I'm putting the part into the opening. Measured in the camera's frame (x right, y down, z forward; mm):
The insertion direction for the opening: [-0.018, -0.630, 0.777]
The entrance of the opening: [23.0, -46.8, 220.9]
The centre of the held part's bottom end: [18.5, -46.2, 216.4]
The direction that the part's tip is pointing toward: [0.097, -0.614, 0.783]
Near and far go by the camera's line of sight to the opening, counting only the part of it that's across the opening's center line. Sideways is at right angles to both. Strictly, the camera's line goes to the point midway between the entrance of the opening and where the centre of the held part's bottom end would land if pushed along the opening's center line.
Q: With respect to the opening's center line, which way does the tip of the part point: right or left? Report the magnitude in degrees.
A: right, 6 degrees
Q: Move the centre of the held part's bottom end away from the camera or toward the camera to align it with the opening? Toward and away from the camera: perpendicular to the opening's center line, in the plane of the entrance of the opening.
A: away
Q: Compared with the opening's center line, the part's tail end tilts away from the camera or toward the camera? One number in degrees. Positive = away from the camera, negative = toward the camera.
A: -2
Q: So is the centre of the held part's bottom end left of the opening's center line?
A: yes
